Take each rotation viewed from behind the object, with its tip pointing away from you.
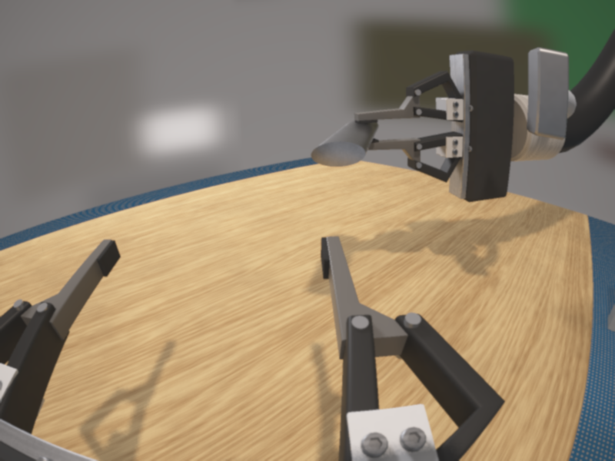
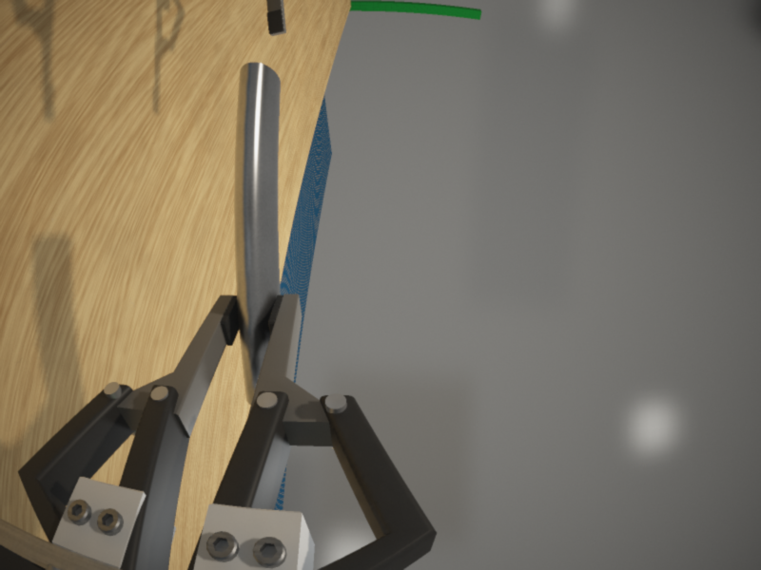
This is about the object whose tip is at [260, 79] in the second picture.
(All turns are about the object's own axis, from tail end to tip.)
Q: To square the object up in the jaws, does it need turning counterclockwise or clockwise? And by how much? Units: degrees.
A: 2 deg counterclockwise
